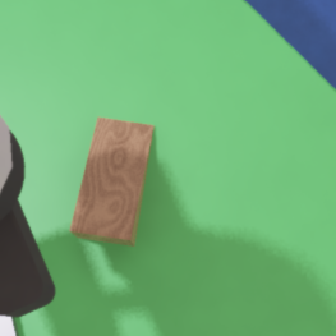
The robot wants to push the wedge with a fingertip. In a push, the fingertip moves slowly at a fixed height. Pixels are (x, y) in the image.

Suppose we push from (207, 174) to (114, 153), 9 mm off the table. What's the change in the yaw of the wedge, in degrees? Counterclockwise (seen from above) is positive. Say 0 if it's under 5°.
32
